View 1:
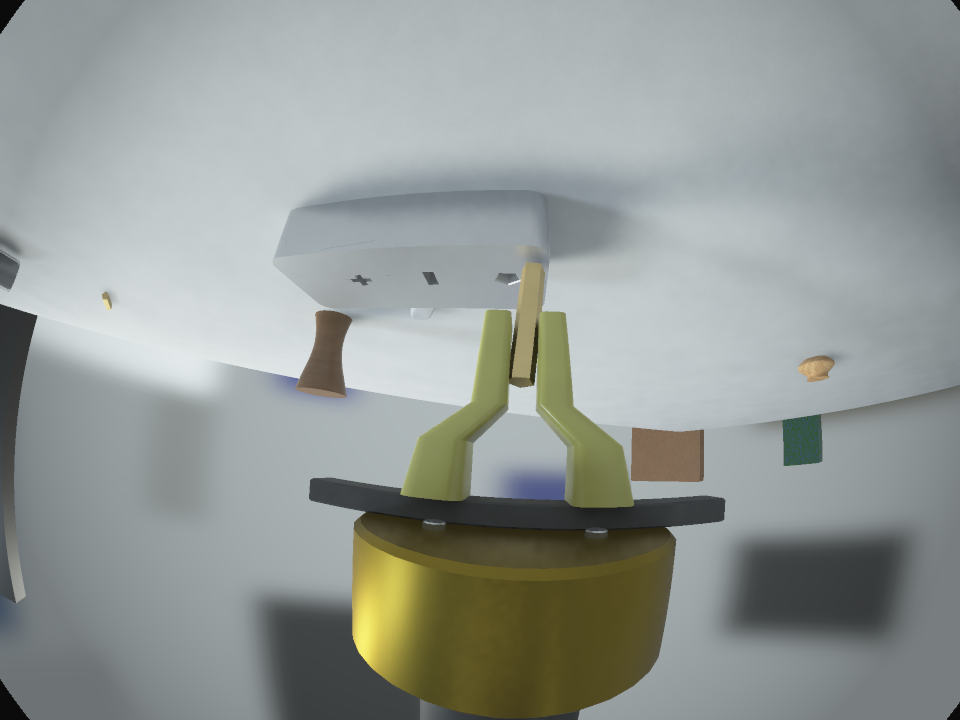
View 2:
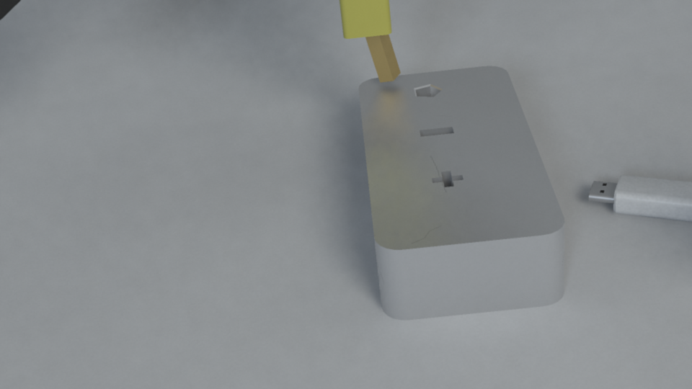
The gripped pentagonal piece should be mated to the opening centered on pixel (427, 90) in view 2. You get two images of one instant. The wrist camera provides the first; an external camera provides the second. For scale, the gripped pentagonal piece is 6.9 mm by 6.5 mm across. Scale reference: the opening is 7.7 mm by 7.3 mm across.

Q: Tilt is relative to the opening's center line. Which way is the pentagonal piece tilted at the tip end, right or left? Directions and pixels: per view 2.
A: Right

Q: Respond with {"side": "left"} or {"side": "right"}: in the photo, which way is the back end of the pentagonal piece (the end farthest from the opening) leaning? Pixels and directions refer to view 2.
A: {"side": "left"}

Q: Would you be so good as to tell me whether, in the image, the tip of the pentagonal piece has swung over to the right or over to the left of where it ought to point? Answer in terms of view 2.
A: It has swung 11° over to the right.

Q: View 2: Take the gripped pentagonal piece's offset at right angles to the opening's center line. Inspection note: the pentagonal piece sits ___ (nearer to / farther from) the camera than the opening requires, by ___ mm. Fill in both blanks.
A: Farther from, 7 mm

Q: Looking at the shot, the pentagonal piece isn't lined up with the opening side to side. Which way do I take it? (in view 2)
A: Right

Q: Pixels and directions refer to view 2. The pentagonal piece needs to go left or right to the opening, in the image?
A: Right

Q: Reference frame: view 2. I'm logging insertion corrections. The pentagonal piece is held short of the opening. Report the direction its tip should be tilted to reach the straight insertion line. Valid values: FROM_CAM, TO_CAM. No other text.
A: TO_CAM
